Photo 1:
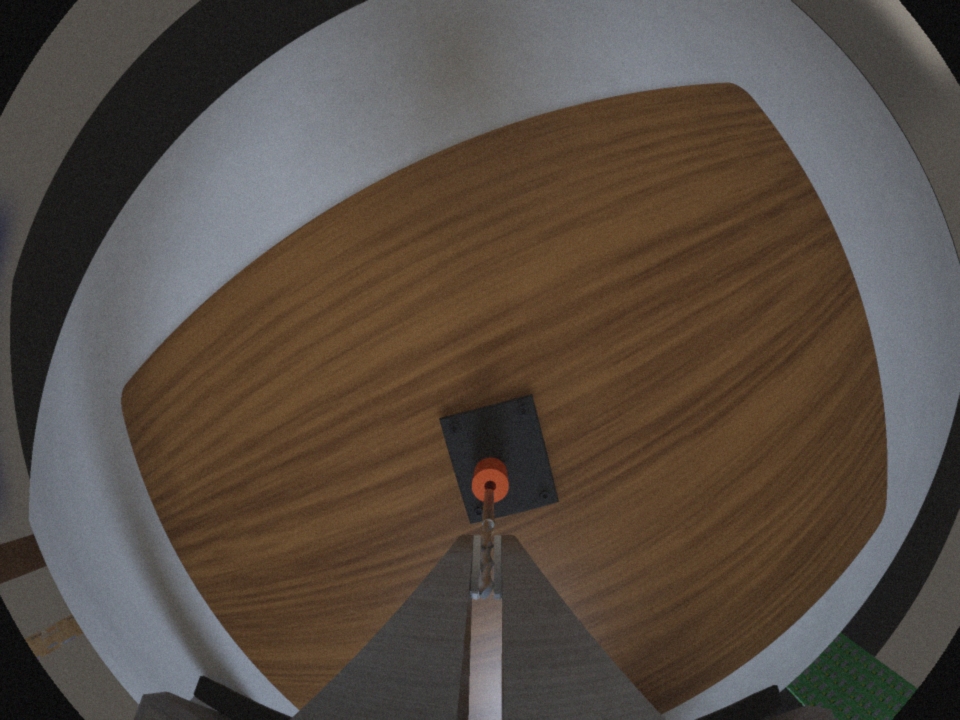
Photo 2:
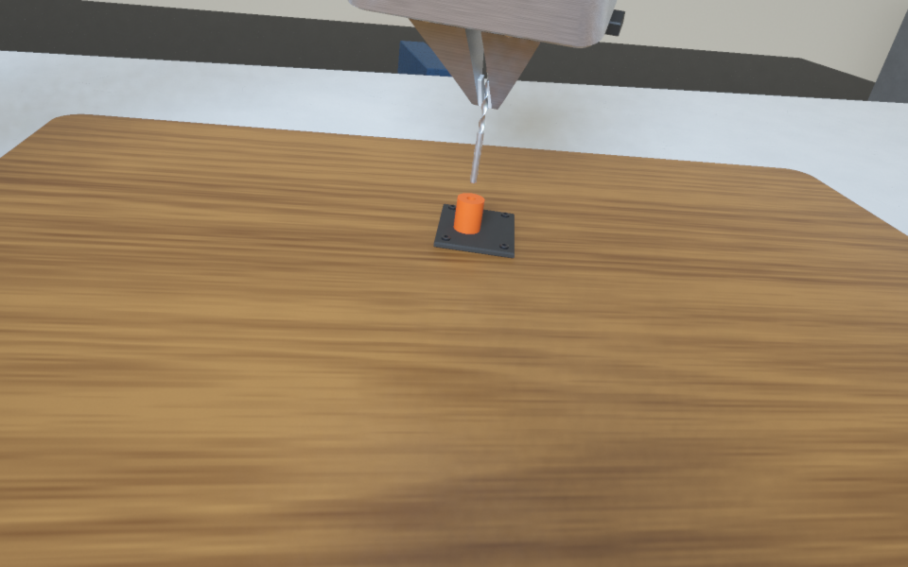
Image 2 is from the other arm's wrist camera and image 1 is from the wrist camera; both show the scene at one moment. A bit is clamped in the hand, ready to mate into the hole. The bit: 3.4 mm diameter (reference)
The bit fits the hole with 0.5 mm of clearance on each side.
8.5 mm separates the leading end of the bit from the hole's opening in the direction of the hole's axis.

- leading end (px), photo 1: (489, 492)
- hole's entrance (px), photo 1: (490, 486)
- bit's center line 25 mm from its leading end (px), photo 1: (488, 523)
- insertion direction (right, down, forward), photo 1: [0.02, 0.04, 1.00]
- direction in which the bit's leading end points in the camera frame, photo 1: [0.01, 0.04, 1.00]
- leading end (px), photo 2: (473, 182)
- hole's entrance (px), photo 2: (471, 198)
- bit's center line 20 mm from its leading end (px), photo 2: (478, 144)
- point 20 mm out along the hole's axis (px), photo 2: (476, 161)
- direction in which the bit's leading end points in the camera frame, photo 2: [-0.13, 0.86, 0.50]
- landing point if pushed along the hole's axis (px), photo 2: (470, 198)
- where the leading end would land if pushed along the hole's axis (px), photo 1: (489, 485)
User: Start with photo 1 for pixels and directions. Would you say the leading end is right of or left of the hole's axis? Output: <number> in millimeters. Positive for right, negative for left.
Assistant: -0.3
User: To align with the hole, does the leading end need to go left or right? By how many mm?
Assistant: 0.3 mm right
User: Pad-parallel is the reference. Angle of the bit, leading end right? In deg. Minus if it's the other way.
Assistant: -1
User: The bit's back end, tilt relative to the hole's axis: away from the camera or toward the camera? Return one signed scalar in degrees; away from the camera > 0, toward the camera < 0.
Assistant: 0
